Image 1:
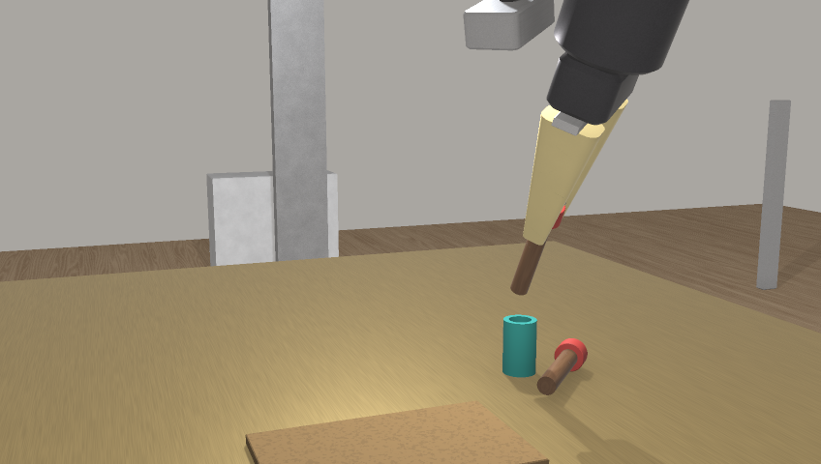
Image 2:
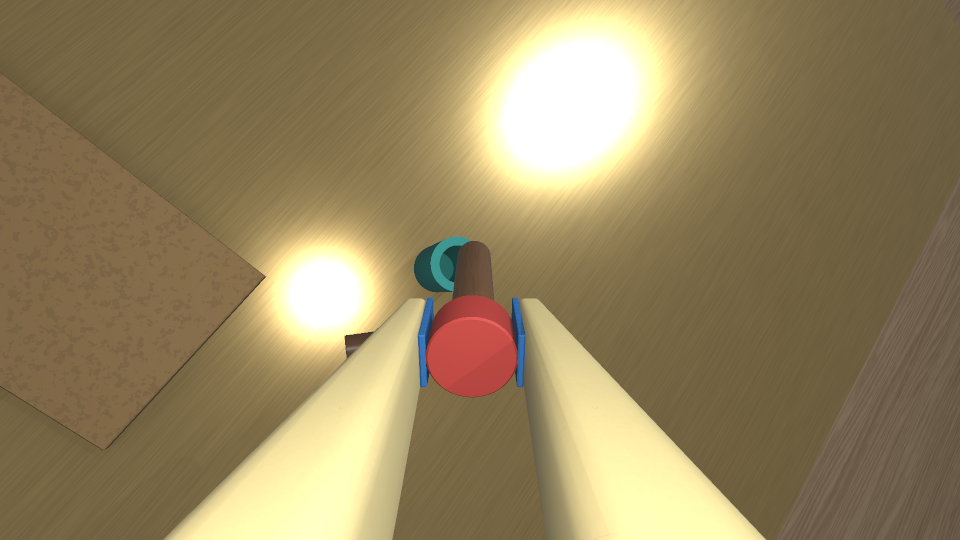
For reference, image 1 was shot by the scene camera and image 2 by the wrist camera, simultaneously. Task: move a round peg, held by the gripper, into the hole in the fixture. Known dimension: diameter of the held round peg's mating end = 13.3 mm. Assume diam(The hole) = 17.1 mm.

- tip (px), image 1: (518, 289)
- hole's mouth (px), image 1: (520, 319)
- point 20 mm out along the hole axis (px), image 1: (520, 293)
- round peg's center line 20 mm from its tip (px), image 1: (526, 269)
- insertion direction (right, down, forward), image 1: [0.00, 0.98, 0.18]
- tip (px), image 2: (474, 256)
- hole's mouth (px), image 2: (457, 264)
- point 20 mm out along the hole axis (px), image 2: (471, 261)
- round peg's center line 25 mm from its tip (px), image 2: (473, 278)
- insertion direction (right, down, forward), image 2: [-0.31, 0.05, 0.95]
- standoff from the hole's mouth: 23.0 mm
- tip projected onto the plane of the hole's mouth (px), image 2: (458, 260)
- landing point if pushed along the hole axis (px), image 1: (518, 318)

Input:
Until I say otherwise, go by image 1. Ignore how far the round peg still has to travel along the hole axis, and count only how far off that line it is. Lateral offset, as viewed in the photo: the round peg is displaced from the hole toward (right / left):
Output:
Left

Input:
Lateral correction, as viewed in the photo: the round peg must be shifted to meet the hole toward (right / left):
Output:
Right

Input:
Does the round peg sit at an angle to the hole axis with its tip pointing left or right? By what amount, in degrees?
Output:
15 degrees left

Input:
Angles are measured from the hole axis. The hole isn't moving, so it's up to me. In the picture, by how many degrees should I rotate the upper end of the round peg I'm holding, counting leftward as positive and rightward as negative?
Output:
15°

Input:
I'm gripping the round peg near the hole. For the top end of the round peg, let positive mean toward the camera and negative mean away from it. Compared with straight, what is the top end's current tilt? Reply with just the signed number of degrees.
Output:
25

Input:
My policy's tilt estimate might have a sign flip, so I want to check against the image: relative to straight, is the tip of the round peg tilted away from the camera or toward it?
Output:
The tip is tilted away from the camera.

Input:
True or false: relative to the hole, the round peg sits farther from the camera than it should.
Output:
True

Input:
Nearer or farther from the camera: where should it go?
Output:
nearer

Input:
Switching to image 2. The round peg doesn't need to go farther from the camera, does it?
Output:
No, it doesn't.

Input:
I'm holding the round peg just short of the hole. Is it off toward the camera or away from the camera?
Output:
It's off away from the camera.
